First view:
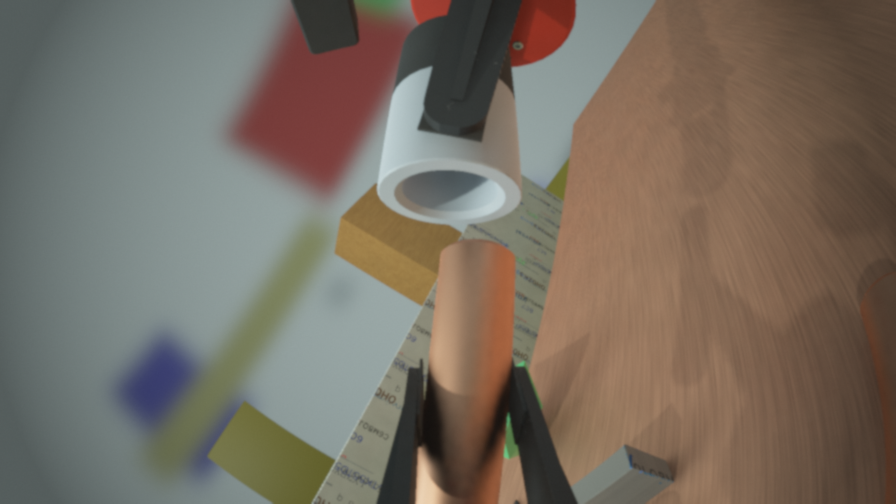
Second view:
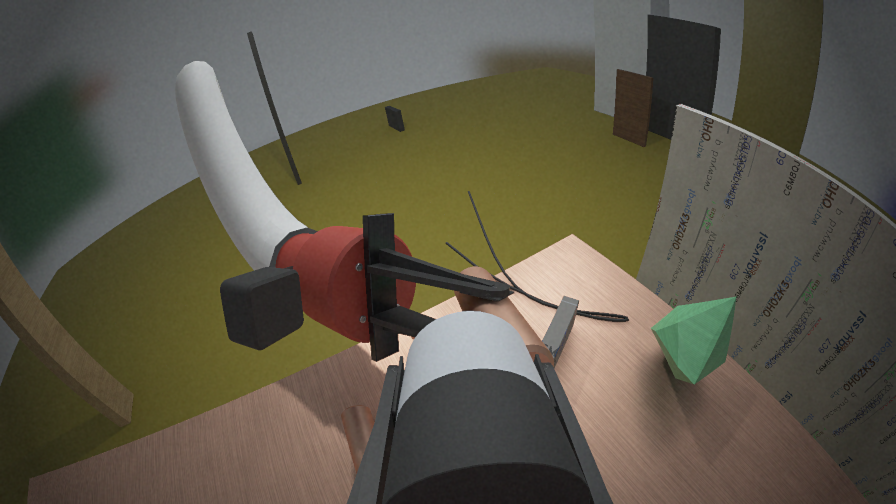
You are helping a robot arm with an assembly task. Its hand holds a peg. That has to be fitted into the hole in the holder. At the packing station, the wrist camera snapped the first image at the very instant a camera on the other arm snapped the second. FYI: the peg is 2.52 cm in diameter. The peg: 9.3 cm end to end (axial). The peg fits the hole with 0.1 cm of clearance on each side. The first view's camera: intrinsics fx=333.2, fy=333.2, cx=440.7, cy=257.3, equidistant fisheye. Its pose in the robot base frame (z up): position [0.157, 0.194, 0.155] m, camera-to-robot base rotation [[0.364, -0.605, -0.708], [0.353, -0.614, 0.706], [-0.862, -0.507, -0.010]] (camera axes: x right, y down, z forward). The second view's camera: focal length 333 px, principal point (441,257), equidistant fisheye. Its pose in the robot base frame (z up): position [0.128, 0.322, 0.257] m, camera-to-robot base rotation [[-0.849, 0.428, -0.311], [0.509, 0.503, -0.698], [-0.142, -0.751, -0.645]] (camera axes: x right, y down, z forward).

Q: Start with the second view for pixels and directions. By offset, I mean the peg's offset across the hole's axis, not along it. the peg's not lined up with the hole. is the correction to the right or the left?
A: to the left
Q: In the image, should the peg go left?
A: Yes
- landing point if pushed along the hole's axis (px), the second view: (531,388)
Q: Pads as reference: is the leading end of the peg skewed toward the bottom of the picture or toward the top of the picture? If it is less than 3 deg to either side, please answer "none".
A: down
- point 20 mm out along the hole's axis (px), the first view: (446,267)
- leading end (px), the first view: (478,253)
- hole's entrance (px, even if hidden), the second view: (467,365)
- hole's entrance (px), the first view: (449,198)
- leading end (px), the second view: (525,375)
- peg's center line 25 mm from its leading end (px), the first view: (473,326)
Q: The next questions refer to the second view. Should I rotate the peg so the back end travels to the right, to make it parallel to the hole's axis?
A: yes
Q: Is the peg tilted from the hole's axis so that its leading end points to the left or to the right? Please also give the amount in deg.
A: 6 deg right
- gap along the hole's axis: 8.5 mm
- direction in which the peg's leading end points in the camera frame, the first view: [0.10, -0.91, 0.40]
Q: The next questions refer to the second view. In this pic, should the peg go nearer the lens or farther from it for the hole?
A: Nearer
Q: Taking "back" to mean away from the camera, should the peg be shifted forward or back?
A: forward
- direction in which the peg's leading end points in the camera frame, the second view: [0.13, 0.29, -0.95]
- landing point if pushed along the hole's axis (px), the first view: (478,229)
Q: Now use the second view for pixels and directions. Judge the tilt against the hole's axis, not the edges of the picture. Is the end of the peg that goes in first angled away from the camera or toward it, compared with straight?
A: away
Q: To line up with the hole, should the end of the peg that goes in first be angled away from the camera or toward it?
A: toward
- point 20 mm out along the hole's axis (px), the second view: (463,337)
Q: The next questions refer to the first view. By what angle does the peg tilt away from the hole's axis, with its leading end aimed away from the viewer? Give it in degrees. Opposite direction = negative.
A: 8
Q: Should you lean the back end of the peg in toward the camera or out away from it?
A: away
